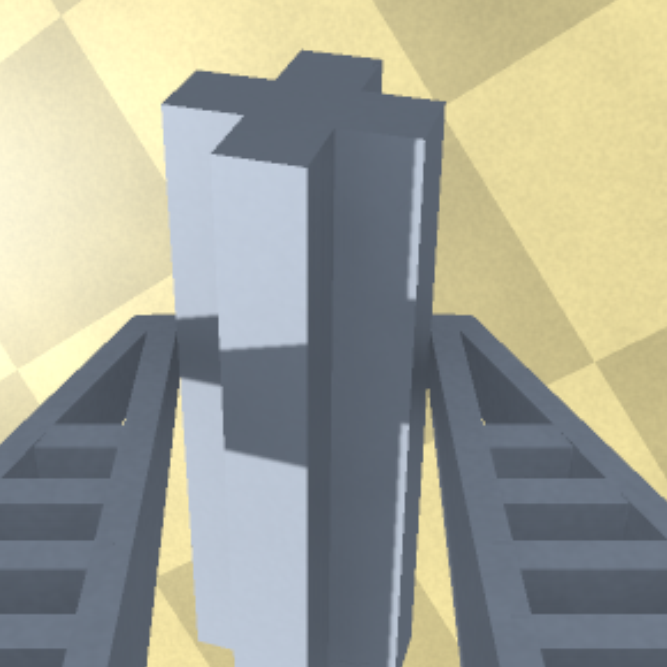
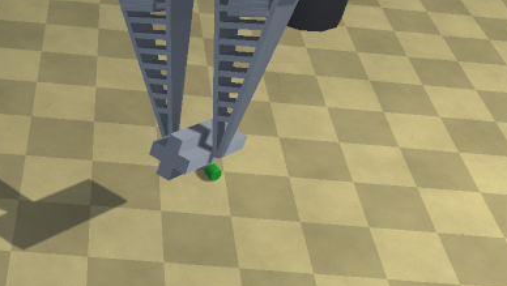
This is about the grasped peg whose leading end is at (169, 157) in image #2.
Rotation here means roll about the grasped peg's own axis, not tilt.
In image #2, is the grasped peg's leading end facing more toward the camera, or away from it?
Toward
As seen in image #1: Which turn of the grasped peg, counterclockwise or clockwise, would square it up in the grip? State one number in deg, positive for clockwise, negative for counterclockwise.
-18
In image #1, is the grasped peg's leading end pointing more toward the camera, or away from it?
Toward
